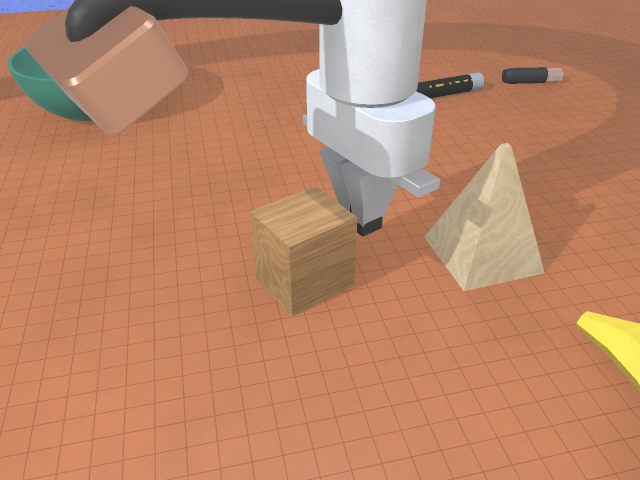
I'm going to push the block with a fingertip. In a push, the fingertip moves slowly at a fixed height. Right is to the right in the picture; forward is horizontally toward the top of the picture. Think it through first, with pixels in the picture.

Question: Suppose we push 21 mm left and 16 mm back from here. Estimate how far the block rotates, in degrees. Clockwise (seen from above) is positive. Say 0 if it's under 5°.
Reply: Center of mass: (304, 249)
Path: (361, 224) to (323, 241)
The line of the push goes through the center of mass.
That leaves almost no lever to turn it.
Answer: 0
